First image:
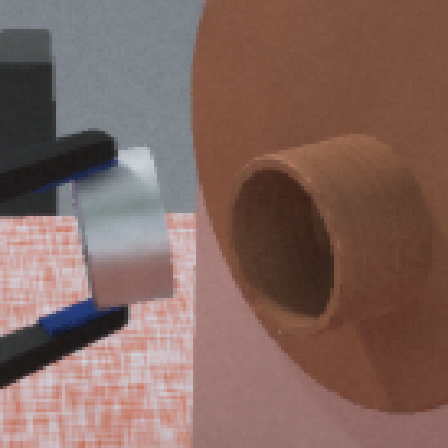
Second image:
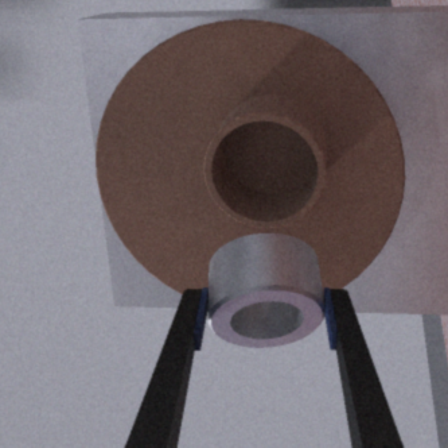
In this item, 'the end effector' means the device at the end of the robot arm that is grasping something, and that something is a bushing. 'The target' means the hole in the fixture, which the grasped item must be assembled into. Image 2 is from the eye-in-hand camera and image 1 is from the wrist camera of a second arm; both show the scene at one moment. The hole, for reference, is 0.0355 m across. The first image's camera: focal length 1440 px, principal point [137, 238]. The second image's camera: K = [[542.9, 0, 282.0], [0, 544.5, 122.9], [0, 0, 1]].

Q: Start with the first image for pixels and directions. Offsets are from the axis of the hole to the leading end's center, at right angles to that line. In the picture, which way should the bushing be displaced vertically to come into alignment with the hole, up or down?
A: Down

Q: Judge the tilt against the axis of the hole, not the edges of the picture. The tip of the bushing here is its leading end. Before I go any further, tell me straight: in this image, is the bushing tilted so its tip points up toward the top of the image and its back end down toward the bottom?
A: No

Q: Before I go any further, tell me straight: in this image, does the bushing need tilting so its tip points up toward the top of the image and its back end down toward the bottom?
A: Yes

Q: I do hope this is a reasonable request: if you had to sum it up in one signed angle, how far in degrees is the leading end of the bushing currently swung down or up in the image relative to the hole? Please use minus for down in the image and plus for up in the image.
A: -5°

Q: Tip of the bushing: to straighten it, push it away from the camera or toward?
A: Away

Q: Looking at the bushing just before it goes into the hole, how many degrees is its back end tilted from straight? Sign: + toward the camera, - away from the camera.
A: -26°

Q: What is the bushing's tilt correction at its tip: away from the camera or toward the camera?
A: The tip needs 26° away from the camera.

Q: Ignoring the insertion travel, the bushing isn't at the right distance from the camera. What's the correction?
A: Bring it closer to the camera.
